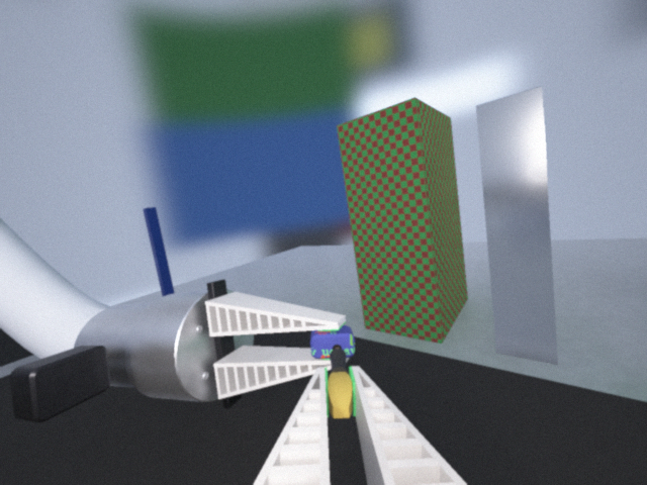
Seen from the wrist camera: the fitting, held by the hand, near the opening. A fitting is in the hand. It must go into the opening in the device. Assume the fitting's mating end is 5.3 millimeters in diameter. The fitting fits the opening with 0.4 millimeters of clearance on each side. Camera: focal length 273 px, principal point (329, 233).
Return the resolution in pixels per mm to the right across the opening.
1.6
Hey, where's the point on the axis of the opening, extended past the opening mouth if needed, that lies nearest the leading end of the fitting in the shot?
(337, 351)
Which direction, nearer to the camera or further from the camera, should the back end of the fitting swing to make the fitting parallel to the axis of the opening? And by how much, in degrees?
0°
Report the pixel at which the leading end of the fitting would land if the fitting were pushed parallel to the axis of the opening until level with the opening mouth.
(337, 349)
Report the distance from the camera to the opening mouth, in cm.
18.8 cm
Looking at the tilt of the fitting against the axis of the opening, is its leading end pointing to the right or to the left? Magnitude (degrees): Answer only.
Right, 2°
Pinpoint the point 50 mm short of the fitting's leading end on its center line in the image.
(340, 403)
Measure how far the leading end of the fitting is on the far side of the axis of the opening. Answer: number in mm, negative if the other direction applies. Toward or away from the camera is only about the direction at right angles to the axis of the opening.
0.1
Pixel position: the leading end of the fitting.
(337, 351)
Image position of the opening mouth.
(337, 348)
